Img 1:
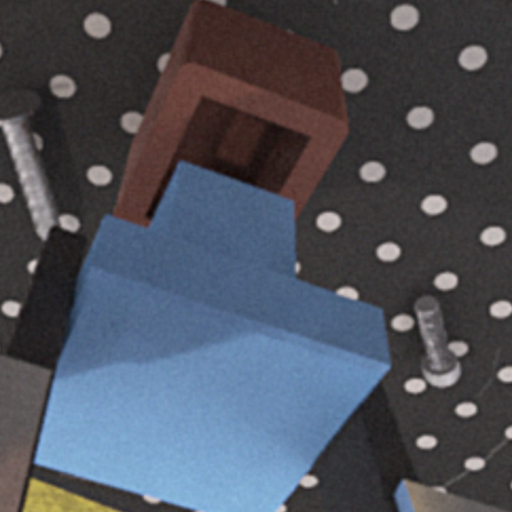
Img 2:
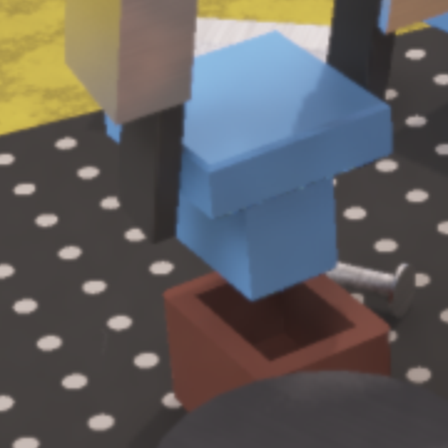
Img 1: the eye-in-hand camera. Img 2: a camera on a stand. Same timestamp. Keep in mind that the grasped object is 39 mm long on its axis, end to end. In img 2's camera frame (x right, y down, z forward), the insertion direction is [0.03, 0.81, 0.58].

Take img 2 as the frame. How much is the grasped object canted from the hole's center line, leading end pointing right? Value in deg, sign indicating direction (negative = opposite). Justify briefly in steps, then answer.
Leading end at [256, 257]
30 mm back along its center line: [247, 134]
If it were straight, that would be at [247, 134]
The difference has a component of 0.0 px left
At about 4.87 px/mm, that's 0.0 / 4.87 = 0.0 mm
Its back end leans asin(0.0 / 30) = 0° that way
Final answer: 0
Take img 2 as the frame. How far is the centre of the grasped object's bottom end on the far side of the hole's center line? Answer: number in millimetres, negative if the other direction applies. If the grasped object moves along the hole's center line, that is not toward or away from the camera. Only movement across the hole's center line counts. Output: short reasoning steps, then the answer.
Img 2: leading end at [256, 257], hole at [274, 310]
Img 1: leading end at [206, 237], hole at [224, 178]
Let g be the gap along the axis, d the offset away from img 2's camera, and s the offset to the right in img 2
s ≈ -3.0 mm
In img 2 it looks 11.7 mm out along the axis: 0.83 g + 0.56 d = 11.7
In img 1 it looks -2.5 mm across the axis (right is positive): -0.75 d - 0.67 s = -2.5
Solving: g = 10.0 mm, d = 6.0 mm
Final answer: 6.0
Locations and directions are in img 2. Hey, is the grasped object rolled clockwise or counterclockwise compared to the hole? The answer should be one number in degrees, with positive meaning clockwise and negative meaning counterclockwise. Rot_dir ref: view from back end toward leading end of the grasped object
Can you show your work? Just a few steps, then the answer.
Across its leading end, its midline runs from [218, 271] to [294, 242]
Matched to the hole, that would run from [218, 271] to [294, 242]
So it's rolled about 0°
Final answer: 0
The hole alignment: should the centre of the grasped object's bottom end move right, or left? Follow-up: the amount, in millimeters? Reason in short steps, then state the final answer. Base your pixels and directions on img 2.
Leading end at [256, 257], hole at [274, 310]
Gap along the axis ≈ 10.0 mm
Pushed straight in, it lands at [259, 296]
Its miss has a component of 14.0 px left
Scale that way ≈ 4.65 px/mm
Offset = 14.0 / 4.65 = 3.0 mm
Final answer: Right, 3.0 mm
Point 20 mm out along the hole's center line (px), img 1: [218, 249]
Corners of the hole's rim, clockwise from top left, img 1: [201, 95], [312, 136], [245, 252], [143, 217]
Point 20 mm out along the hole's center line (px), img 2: [269, 231]
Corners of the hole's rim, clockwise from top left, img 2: [194, 295], [279, 262], [357, 326], [270, 361]
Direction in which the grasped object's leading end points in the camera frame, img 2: [0.03, 0.81, 0.58]
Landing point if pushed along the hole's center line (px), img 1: [209, 203]
